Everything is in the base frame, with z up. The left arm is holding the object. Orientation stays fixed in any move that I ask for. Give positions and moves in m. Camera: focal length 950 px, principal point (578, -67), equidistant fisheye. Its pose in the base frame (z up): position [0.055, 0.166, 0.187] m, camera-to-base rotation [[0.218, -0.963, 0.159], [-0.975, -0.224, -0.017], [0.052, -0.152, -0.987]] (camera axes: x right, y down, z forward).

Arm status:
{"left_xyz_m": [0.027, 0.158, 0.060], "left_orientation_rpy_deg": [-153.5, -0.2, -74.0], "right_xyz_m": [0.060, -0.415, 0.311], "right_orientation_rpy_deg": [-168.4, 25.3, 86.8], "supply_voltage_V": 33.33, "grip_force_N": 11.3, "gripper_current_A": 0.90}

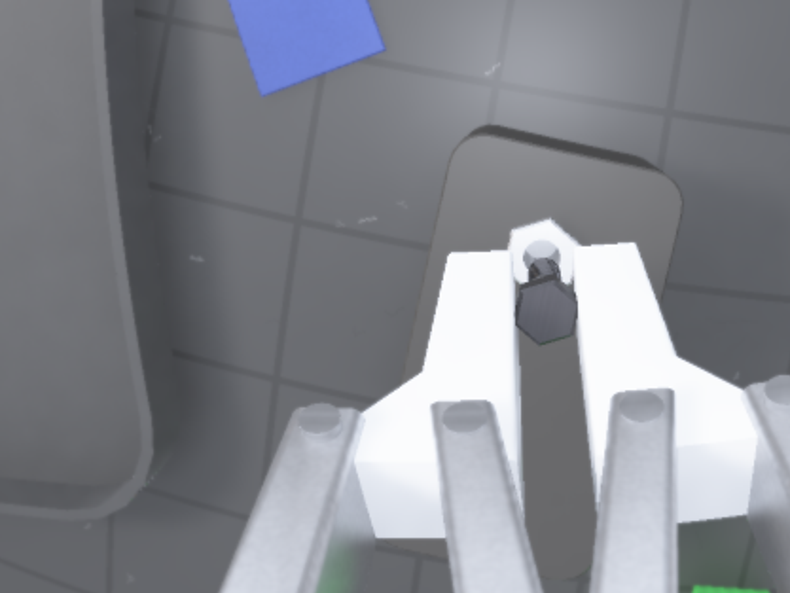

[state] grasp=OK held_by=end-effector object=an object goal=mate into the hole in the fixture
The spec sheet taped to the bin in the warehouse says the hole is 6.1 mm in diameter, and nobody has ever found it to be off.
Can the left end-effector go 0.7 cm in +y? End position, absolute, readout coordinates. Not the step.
[0.027, 0.165, 0.060]
